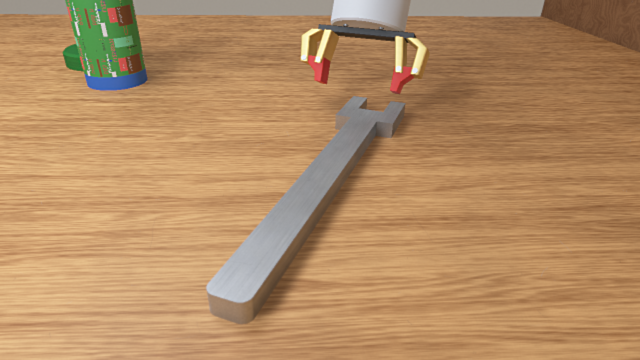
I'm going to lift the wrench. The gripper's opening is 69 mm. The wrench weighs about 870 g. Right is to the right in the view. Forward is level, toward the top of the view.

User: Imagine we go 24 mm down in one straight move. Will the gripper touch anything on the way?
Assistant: Yes.
